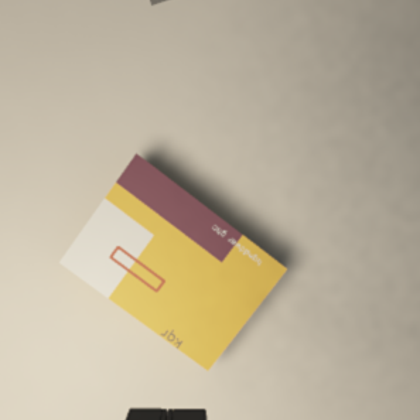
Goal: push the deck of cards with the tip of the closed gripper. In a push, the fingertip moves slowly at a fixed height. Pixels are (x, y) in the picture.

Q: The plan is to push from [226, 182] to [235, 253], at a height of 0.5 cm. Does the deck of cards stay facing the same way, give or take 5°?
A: No
